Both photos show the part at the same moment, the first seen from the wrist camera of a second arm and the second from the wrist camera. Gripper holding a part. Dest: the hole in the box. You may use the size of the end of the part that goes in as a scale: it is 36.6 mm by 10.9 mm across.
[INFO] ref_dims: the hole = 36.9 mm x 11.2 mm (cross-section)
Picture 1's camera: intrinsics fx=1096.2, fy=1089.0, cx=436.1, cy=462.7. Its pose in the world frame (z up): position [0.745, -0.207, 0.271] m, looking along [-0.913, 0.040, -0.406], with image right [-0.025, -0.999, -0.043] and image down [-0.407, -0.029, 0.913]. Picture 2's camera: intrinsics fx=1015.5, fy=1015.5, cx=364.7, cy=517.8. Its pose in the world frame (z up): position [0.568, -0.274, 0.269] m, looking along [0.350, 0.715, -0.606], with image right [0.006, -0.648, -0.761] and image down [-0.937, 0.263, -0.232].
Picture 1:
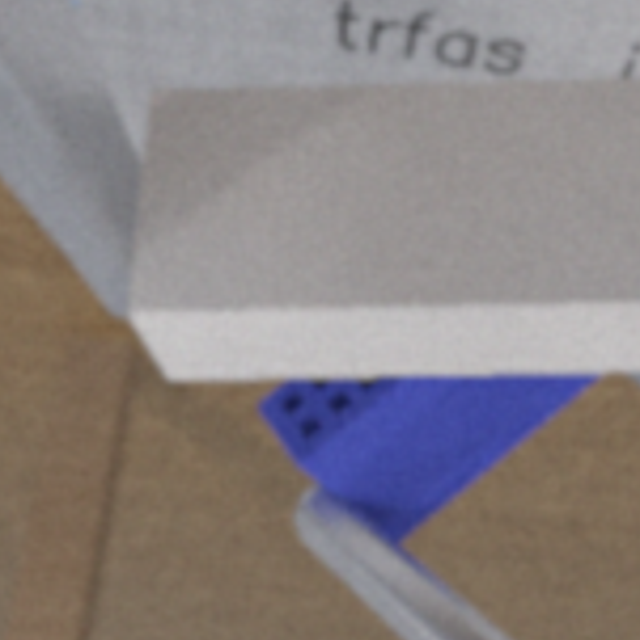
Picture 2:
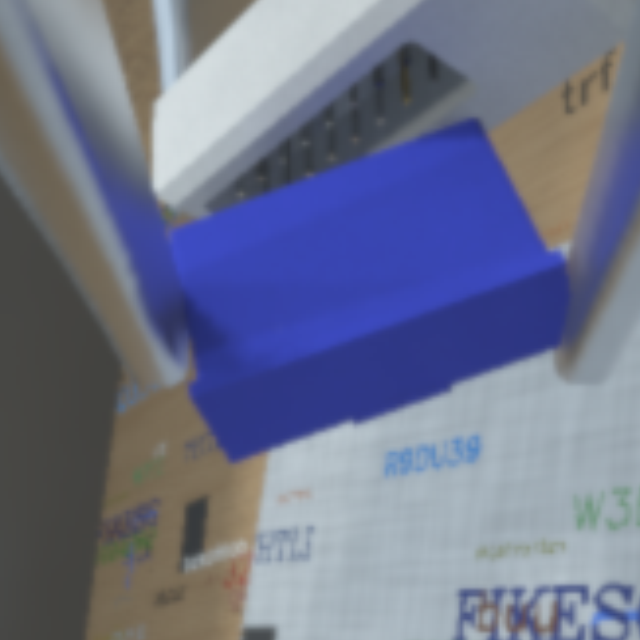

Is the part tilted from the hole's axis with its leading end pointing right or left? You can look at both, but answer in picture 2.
left
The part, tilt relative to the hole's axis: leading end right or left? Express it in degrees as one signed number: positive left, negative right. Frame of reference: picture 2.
11
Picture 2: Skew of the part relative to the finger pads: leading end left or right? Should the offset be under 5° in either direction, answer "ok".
left
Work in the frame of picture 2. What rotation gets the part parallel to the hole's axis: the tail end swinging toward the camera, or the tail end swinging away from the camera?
away
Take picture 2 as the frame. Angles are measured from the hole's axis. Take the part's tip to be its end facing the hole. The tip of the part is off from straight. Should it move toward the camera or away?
toward
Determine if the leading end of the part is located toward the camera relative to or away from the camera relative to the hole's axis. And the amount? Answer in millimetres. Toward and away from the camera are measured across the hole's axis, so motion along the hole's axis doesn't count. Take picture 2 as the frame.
toward, 0.1 mm
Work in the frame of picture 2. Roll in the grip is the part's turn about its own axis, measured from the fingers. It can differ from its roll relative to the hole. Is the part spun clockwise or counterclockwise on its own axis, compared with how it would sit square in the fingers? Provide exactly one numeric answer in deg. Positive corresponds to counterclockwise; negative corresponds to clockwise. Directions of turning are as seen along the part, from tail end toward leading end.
14
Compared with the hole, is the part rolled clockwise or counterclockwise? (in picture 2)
clockwise
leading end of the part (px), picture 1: (402, 328)
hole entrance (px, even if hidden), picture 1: (397, 293)
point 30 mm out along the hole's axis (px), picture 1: (411, 405)
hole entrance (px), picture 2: (330, 152)
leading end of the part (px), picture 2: (333, 210)
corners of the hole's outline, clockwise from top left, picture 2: (200, 207), (410, 37), (482, 88), (270, 239)
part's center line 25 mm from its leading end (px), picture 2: (387, 363)
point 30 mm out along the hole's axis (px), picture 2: (342, 386)
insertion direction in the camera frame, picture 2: [-0.05, -0.95, 0.30]
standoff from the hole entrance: 7.9 mm
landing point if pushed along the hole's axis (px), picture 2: (330, 151)
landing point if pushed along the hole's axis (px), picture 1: (398, 294)
